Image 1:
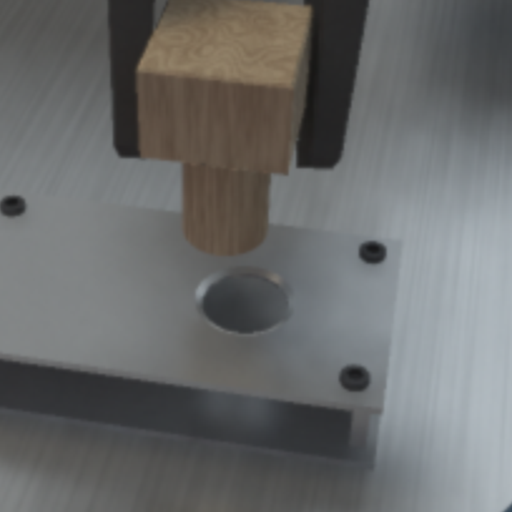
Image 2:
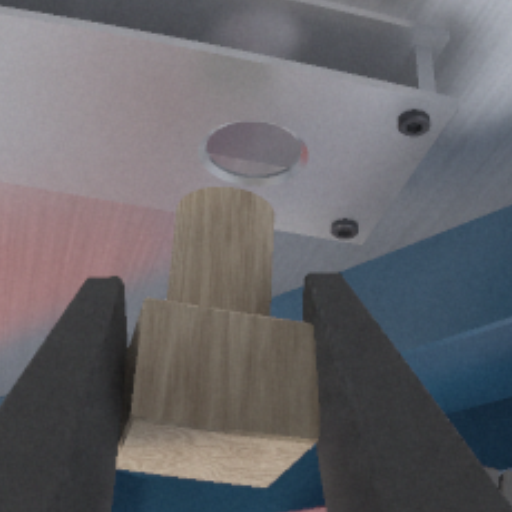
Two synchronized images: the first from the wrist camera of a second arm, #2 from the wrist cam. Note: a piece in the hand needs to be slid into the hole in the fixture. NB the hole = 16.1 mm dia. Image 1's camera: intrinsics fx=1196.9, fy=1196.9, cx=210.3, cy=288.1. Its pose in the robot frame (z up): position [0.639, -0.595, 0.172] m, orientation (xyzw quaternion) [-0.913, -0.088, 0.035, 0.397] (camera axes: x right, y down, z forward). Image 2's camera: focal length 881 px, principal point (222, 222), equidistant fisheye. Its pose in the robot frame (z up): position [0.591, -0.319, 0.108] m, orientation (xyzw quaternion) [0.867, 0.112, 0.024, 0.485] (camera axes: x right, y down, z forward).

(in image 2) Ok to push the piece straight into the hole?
Not yet. Shift the piece 3.8 mm right and 3.5 mm away from the camera. Then guide it straight in.
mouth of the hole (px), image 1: (245, 299)
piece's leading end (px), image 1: (225, 227)
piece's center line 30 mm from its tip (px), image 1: (227, 85)
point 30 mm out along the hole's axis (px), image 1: (249, 170)
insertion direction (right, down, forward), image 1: [-0.01, 0.73, 0.68]
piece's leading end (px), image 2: (225, 214)
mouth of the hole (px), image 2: (253, 155)
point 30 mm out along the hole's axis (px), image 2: (243, 315)
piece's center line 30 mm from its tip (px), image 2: (211, 395)
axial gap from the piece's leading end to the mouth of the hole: 14.5 mm
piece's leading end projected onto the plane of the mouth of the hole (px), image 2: (231, 140)
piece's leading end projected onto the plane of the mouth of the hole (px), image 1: (224, 286)
